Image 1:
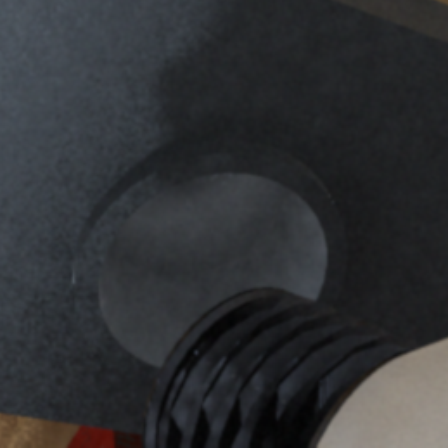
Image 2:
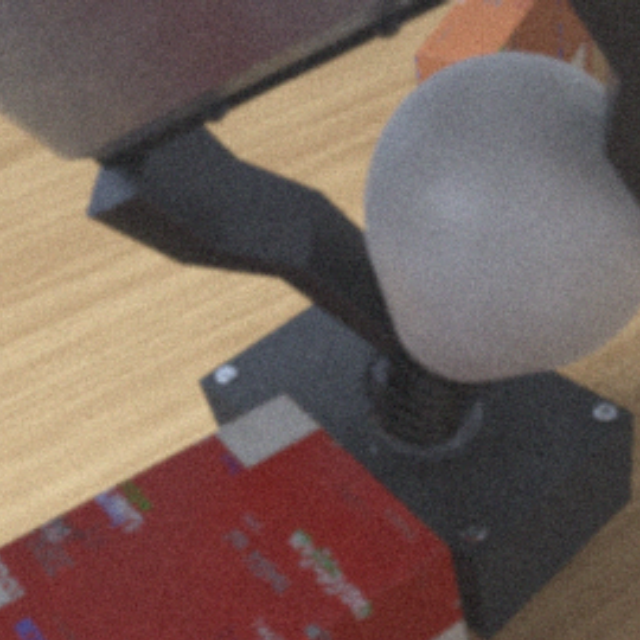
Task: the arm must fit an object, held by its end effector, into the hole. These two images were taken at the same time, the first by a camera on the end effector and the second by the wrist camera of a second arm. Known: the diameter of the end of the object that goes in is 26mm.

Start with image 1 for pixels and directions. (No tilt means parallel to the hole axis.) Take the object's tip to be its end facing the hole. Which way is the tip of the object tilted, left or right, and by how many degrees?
Left, 29 degrees
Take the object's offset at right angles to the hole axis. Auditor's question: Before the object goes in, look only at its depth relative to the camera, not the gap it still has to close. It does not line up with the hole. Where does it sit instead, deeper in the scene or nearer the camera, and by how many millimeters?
Deeper in the scene, 8.8 mm
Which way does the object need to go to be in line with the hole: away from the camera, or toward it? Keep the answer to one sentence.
It needs to go toward the camera.
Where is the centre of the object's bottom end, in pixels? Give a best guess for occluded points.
(234, 391)
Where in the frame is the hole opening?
(217, 274)
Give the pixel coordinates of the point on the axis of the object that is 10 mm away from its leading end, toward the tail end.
(291, 421)
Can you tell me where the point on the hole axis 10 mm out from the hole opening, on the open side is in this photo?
(229, 315)
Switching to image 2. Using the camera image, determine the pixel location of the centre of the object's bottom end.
(410, 405)
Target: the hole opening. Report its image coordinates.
(429, 416)
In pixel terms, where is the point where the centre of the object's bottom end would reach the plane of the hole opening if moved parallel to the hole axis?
(417, 441)
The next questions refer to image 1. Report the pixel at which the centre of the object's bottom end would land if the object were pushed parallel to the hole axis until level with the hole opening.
(220, 338)
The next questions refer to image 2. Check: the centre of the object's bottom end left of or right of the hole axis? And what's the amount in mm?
left, 3.9 mm
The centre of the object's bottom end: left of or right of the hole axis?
left
